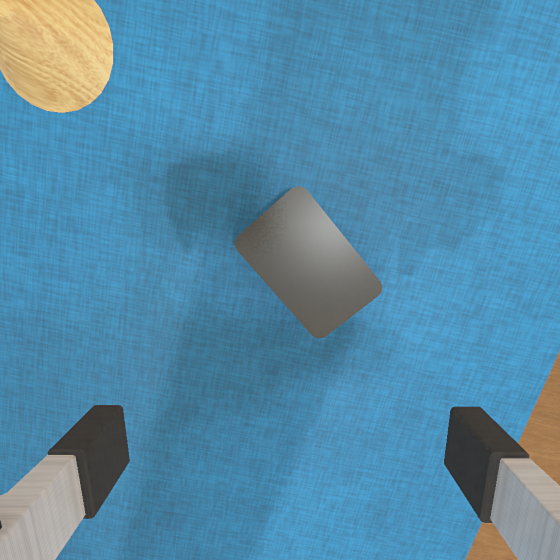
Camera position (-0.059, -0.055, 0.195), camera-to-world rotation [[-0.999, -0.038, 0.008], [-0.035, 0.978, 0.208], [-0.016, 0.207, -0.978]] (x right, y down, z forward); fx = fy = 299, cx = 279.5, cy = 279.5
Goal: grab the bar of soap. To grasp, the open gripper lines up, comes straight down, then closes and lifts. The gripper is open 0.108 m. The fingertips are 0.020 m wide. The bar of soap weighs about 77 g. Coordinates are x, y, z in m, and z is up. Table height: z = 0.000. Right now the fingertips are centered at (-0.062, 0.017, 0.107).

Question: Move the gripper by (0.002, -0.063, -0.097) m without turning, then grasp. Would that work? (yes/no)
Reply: yes

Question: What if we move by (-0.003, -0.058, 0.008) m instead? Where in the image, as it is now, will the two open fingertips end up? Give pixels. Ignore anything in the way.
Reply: (108, 272) and (506, 271)

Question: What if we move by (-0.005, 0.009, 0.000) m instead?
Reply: (144, 456) and (458, 458)
